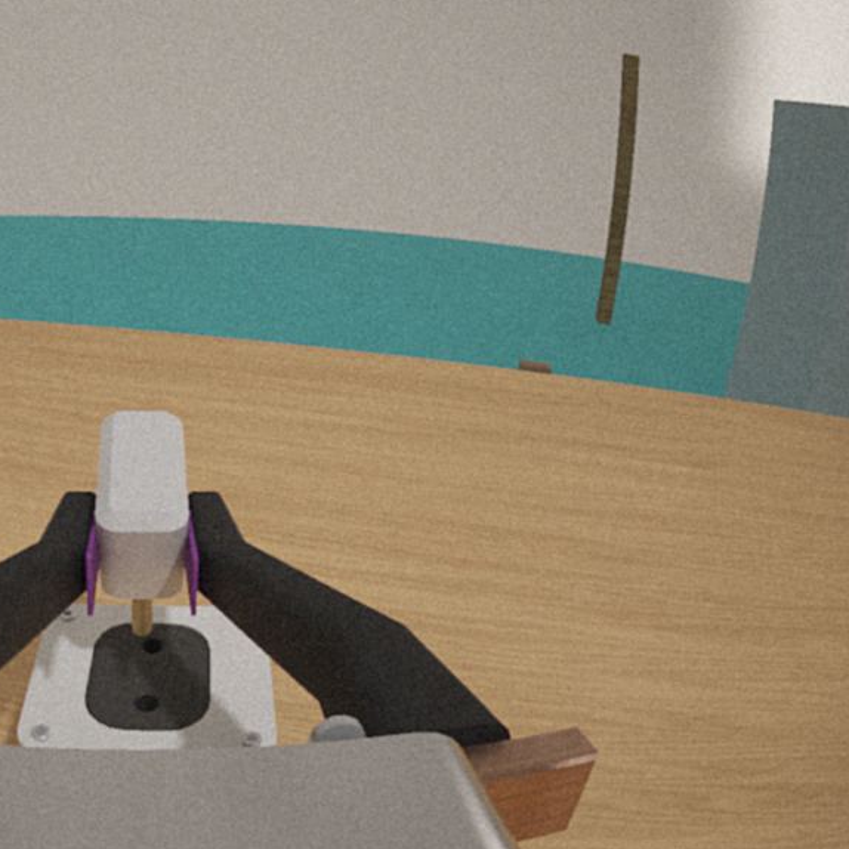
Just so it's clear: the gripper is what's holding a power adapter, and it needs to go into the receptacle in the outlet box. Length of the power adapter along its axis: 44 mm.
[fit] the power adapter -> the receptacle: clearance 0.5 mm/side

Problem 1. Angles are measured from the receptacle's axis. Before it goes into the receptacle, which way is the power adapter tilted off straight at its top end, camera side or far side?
Camera side
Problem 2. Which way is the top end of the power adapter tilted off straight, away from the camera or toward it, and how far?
Toward the camera, 14 degrees
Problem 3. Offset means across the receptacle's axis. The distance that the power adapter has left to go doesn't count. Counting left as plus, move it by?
-1.0 mm
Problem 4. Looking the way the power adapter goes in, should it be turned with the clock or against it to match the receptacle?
With it
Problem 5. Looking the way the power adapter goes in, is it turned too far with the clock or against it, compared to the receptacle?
Against it
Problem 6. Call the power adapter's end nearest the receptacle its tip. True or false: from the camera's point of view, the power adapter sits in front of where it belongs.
False
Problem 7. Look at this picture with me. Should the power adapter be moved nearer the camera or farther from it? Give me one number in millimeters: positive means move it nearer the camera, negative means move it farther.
+8.2 mm
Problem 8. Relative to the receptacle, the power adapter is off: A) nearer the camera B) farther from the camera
B
